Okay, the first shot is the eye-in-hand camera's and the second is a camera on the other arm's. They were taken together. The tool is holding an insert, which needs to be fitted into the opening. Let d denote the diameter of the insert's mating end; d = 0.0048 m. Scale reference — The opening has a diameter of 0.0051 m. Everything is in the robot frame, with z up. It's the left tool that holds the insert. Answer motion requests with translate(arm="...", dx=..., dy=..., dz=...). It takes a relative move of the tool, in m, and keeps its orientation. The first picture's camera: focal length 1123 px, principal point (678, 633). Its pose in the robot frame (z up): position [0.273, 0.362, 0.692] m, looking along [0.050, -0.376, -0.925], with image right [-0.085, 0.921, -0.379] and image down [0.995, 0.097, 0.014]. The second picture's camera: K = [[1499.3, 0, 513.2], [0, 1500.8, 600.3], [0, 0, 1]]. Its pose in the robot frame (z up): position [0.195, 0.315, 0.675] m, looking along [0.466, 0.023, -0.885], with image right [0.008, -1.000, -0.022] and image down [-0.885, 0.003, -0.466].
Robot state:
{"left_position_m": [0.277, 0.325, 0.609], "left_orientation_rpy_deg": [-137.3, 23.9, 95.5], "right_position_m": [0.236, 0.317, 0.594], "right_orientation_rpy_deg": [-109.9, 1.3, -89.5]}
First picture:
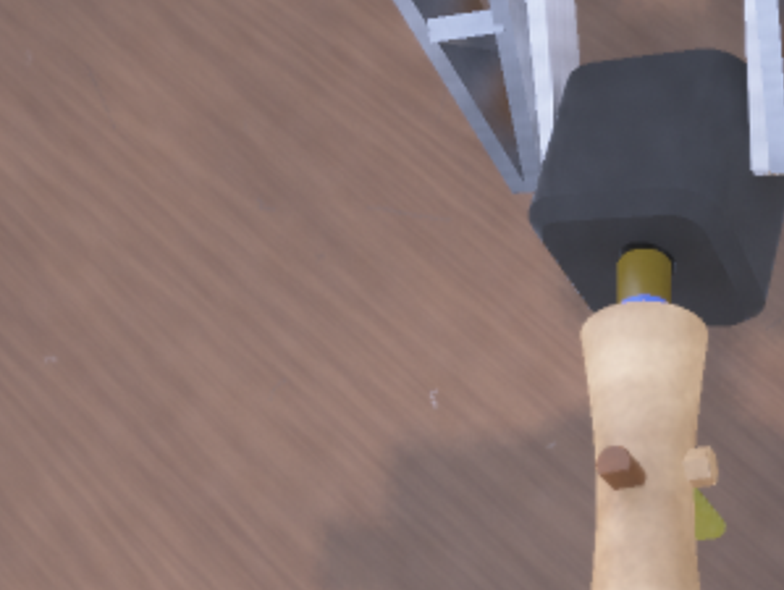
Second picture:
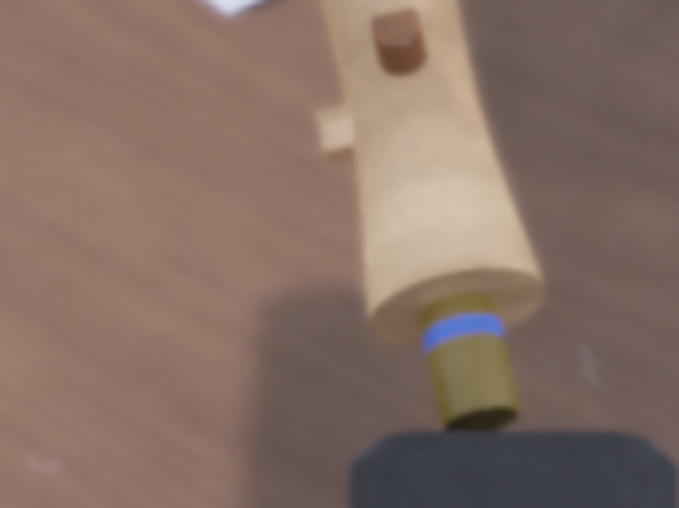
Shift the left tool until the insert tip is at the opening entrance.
translate(arm="left", dx=-0.001, dy=-0.001, dz=-0.002)
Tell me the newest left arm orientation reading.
[-137.3, 23.9, 95.5]
